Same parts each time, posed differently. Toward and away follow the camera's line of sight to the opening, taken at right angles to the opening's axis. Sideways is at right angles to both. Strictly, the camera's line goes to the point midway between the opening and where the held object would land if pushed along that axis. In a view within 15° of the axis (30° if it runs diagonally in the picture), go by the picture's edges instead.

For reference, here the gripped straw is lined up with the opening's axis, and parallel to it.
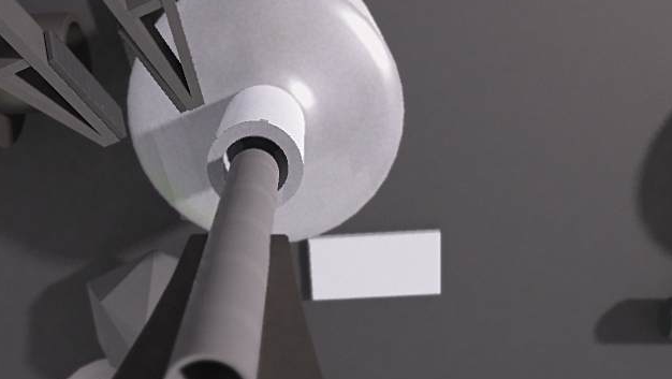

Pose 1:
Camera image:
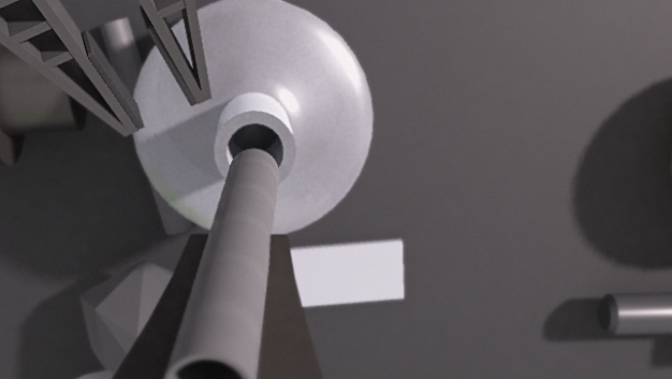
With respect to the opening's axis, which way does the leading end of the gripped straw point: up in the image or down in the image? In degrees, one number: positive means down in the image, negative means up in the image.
-5.2
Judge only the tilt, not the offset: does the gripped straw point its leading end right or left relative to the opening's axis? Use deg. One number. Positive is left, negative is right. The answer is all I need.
-4.3
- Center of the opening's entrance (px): [255, 151]
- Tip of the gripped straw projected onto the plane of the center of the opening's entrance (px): [252, 143]
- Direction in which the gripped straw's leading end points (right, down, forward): [0.01, -0.39, 0.92]

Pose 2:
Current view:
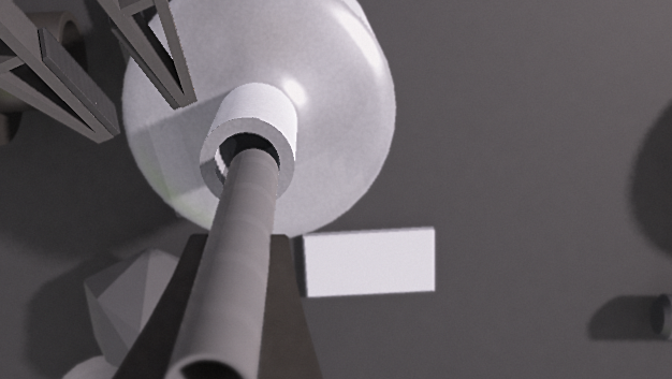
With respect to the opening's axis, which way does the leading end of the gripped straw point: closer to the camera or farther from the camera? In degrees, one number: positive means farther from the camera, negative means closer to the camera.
0.0
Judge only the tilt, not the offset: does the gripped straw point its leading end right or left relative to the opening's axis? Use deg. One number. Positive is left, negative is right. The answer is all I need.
0.0
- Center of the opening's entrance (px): [247, 164]
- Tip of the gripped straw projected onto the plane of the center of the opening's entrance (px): [255, 164]
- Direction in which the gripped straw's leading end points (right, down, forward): [0.00, -0.39, 0.92]

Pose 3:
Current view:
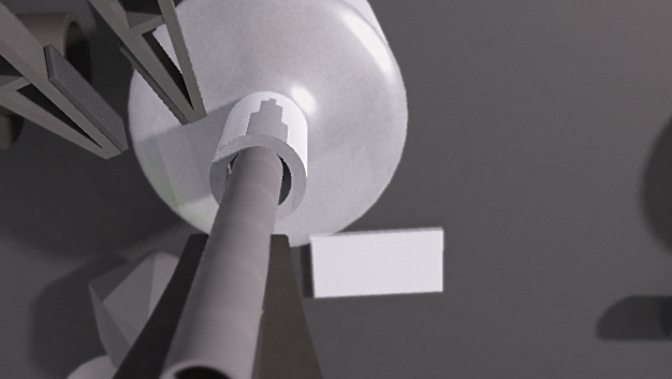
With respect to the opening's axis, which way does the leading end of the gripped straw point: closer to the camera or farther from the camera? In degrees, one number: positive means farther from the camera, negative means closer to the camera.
0.4
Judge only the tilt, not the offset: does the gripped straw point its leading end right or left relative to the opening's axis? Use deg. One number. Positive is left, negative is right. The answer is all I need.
-1.3
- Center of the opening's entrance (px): [258, 180]
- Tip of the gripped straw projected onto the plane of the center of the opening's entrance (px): [258, 168]
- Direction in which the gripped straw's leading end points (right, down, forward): [0.03, -0.41, 0.91]

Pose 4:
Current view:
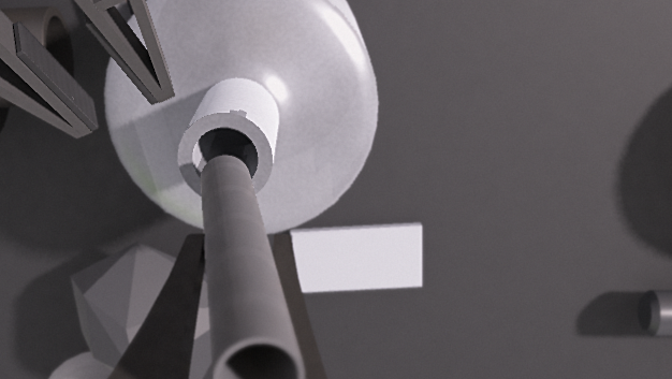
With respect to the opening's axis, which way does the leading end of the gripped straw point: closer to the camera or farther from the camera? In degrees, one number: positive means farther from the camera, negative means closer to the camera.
4.9
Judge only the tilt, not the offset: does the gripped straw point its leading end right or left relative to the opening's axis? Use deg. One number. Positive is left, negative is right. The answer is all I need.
7.1
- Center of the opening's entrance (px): [225, 159]
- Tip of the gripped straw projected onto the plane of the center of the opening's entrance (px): [228, 169]
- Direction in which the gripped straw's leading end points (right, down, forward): [-0.14, -0.35, 0.93]

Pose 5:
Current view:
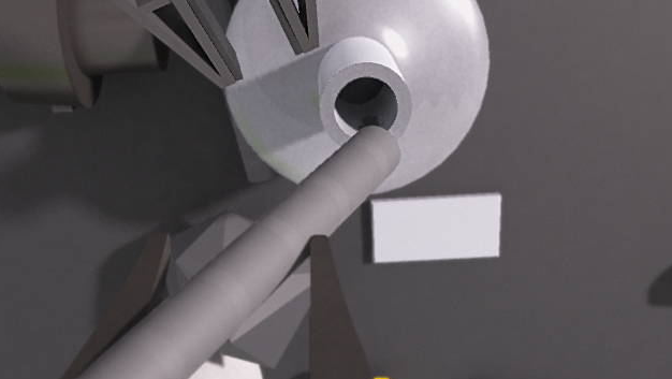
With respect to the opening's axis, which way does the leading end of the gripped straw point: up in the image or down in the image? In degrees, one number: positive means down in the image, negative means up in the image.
-10.6
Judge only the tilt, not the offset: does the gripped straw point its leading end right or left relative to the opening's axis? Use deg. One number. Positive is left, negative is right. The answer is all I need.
-30.0
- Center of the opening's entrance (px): [365, 108]
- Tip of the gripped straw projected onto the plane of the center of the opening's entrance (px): [369, 122]
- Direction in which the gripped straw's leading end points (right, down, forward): [0.50, -0.50, 0.70]

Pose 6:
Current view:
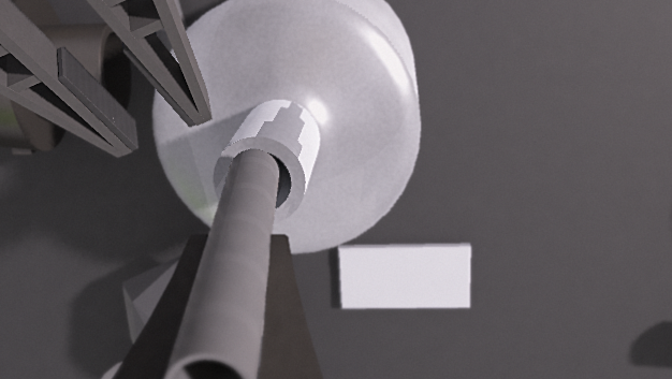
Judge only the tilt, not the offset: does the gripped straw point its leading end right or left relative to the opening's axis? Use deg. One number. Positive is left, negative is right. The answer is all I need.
5.0
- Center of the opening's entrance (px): [259, 182]
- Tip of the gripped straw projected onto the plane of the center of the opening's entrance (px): [259, 162]
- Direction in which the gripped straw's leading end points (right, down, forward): [0.01, -0.39, 0.92]
